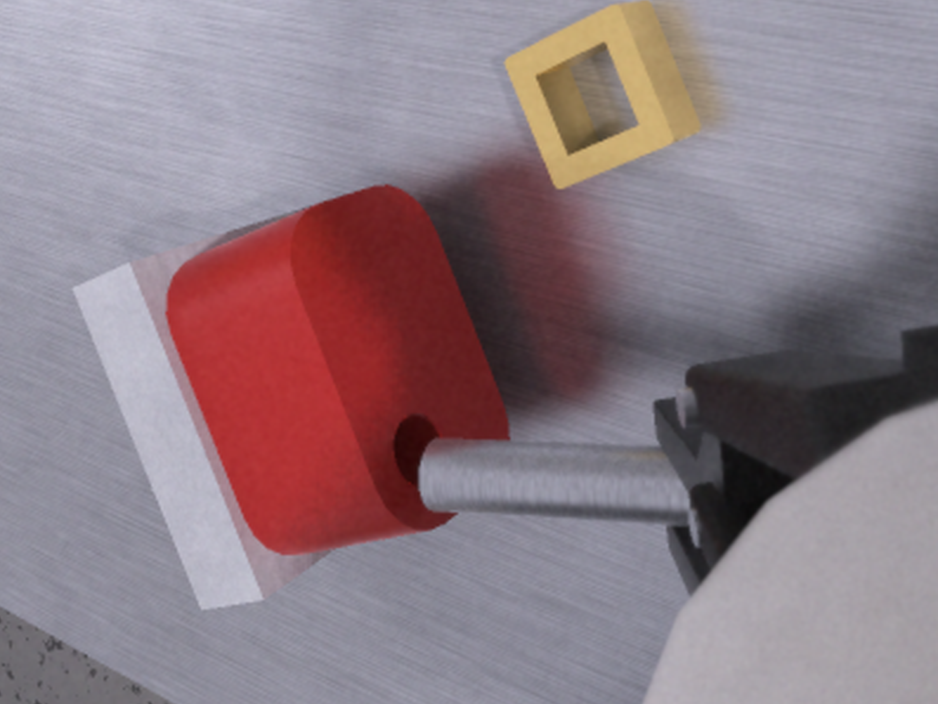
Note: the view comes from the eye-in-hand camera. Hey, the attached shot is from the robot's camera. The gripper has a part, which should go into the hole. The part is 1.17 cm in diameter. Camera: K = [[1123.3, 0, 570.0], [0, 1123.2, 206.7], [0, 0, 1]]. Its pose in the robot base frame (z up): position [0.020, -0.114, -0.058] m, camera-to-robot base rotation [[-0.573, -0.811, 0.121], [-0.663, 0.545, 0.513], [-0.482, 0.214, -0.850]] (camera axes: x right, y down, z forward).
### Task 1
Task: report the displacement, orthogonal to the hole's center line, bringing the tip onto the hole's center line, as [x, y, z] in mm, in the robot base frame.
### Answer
[3.6, -1.1, -2.8]

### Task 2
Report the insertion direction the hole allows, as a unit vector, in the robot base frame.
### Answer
[0.29, 0.96, 0.00]

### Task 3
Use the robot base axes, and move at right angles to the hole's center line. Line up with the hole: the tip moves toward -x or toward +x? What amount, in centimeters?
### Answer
+x, 0.4 cm

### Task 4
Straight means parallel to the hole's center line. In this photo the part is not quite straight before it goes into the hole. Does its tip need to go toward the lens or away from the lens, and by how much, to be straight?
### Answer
Away from the lens, 13°

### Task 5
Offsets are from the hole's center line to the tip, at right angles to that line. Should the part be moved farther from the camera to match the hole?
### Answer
Yes

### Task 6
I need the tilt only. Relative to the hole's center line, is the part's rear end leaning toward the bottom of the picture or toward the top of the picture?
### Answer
Down

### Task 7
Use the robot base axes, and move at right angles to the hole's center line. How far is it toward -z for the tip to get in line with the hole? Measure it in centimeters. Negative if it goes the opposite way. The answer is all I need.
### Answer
+0.3
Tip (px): [436, 474]
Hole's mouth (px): [420, 450]
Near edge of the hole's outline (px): [396, 456]
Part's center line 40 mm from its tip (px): [670, 485]
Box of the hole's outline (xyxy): [395, 415, 444, 486]
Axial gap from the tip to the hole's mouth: 0.4 cm
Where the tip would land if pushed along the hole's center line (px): [418, 478]
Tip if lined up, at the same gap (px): [438, 446]
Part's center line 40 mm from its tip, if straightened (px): [638, 429]
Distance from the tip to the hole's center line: 0.5 cm
